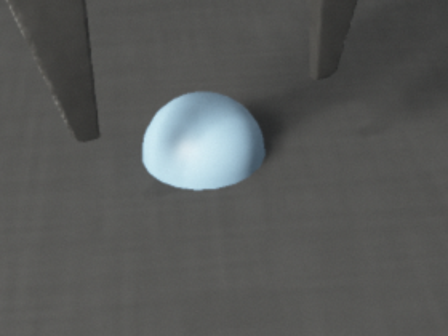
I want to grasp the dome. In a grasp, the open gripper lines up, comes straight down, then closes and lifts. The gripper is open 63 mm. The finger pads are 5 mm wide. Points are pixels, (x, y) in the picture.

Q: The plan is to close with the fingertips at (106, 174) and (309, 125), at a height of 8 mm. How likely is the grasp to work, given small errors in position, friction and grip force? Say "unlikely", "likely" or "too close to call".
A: too close to call
